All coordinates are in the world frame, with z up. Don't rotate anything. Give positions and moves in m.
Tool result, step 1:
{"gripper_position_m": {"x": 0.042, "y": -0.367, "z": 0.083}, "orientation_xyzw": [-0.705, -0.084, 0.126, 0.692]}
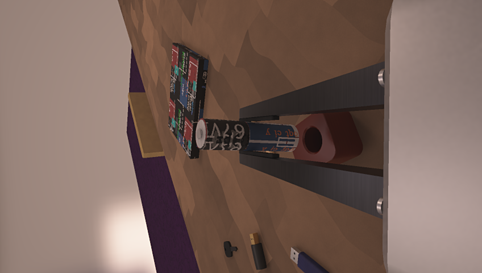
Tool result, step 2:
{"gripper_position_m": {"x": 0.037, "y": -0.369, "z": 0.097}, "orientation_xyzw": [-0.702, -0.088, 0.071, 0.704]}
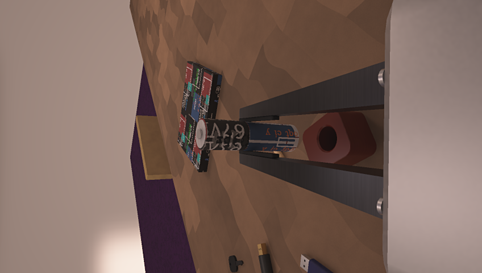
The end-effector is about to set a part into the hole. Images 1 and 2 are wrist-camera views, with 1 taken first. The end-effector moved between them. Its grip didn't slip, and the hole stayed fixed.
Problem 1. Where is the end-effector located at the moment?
{"x": 0.037, "y": -0.369, "z": 0.097}
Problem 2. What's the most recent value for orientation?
[-0.702, -0.088, 0.071, 0.704]
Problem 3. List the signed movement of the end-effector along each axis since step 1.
{"x": -0.005, "y": -0.002, "z": 0.014}
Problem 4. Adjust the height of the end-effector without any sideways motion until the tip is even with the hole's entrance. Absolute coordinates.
{"x": 0.037, "y": -0.369, "z": 0.061}
